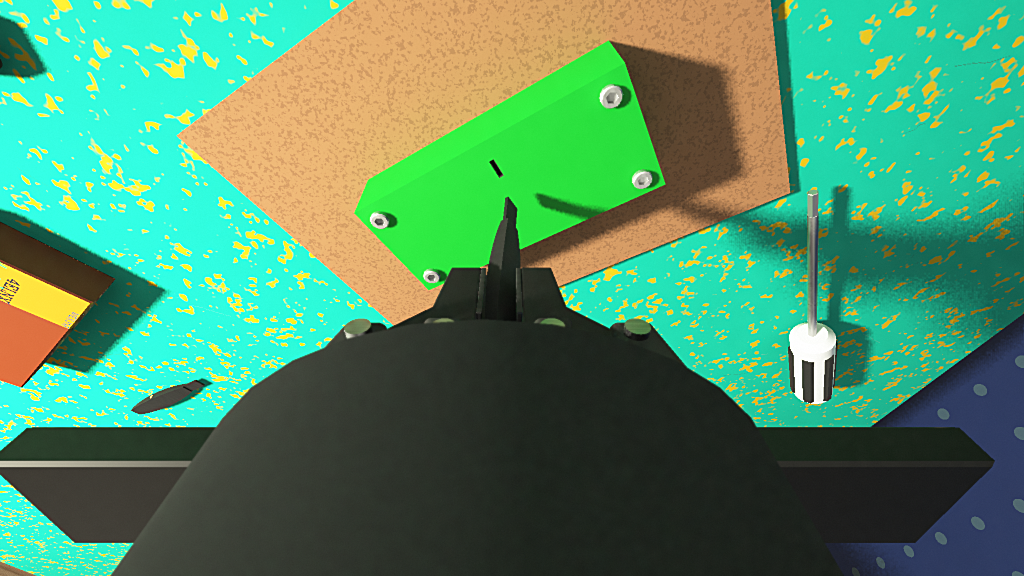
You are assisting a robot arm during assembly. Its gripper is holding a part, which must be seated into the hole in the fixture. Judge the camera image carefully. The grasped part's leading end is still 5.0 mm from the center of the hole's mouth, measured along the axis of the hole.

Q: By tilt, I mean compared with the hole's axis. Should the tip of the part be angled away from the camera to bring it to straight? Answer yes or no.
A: yes

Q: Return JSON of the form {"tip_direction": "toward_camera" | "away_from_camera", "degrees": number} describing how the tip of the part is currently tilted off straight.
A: {"tip_direction": "toward_camera", "degrees": 7}

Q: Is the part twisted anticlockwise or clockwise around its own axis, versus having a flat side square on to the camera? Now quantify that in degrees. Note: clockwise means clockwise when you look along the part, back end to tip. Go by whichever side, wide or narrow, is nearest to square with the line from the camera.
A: Anticlockwise, 35 deg

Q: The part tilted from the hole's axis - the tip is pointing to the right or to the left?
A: Right

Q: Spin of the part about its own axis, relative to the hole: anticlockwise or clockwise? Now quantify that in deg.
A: Anticlockwise, 2 deg

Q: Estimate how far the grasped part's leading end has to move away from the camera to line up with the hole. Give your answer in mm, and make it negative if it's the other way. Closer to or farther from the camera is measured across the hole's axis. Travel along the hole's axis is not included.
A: -8

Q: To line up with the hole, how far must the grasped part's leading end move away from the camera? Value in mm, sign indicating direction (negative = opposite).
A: -8

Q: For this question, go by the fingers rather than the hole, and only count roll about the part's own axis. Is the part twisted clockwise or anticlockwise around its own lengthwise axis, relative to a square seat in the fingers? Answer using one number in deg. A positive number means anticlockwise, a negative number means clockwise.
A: 31

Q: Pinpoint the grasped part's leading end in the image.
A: (511, 203)

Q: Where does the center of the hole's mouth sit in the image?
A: (496, 168)

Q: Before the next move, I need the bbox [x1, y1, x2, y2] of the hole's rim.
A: [489, 160, 503, 177]

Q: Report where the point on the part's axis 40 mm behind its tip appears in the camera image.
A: (500, 318)

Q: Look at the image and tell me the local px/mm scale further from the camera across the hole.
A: 3.3

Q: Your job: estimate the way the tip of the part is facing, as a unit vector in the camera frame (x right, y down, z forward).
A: [0.06, -0.78, 0.63]

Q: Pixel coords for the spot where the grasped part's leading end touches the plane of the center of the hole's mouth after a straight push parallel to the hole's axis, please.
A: (510, 193)

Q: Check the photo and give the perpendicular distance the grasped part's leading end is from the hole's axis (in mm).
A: 9 mm
